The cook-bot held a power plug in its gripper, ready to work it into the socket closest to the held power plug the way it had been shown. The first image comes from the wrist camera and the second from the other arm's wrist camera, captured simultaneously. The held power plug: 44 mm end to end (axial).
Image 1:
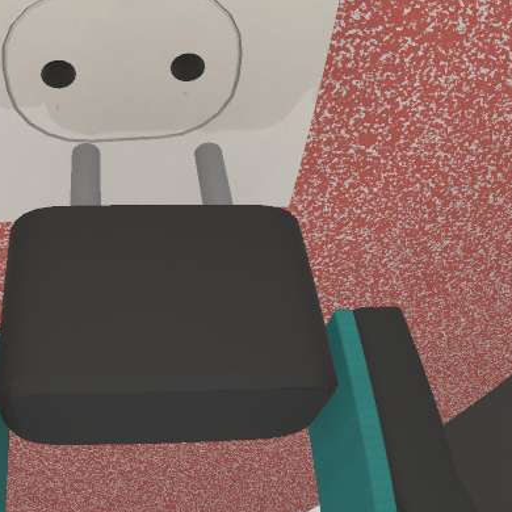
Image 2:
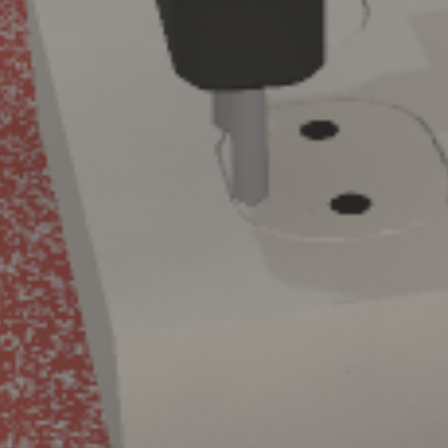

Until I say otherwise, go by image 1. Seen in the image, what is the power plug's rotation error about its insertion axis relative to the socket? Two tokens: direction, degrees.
clockwise 2

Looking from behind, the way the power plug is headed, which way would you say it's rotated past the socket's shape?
Clockwise.

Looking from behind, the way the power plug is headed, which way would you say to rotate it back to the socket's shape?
Counterclockwise.

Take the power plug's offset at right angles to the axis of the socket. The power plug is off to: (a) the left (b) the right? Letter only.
b

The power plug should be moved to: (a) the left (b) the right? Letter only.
a

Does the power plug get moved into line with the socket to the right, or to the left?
left

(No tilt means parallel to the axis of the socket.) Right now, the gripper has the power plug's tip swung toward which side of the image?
Right

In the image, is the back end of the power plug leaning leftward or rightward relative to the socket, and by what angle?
Leftward, 2°

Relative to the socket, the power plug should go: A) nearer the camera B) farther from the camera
A
